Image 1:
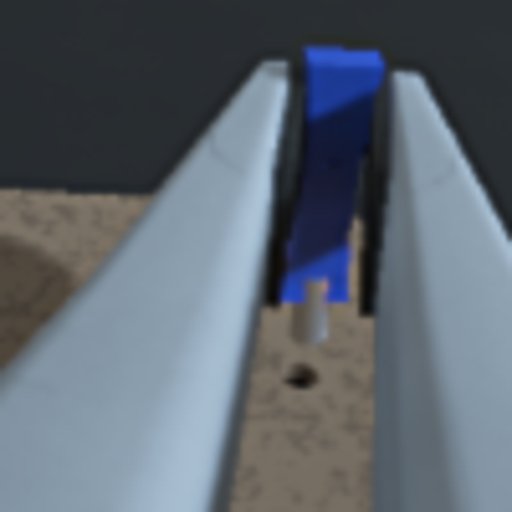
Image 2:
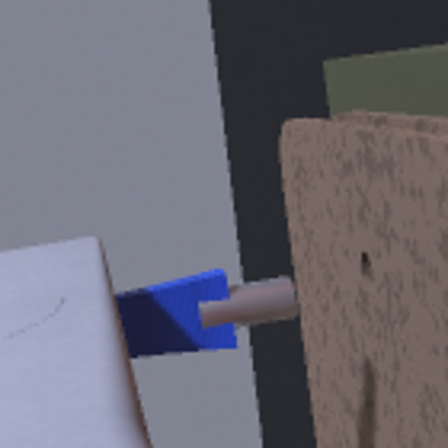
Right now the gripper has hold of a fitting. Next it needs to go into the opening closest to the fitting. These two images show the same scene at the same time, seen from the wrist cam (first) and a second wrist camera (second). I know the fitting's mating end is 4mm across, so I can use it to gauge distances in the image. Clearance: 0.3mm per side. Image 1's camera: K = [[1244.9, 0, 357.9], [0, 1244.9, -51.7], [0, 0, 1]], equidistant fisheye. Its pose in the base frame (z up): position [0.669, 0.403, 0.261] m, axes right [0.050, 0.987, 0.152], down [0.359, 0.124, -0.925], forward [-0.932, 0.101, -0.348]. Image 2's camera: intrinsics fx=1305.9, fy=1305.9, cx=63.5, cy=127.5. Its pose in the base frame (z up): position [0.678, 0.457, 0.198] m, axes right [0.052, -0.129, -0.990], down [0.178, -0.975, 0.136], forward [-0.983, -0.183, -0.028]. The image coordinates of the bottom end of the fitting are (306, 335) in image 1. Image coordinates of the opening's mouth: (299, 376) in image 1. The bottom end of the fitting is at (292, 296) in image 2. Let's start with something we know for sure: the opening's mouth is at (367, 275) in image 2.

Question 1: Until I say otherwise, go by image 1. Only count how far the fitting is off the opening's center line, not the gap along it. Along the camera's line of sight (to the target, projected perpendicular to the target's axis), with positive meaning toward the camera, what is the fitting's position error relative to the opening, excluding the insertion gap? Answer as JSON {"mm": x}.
{"mm": 2.2}
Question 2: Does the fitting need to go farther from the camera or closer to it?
Farther from the camera, by 2.2 mm.
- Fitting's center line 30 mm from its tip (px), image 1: (338, 99)
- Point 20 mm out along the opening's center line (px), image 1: (323, 235)
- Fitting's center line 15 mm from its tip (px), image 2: (136, 323)
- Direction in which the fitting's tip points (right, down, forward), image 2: [0.99, -0.16, 0.04]
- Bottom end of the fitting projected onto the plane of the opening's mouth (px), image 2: (374, 285)
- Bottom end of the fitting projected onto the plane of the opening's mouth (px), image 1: (297, 388)
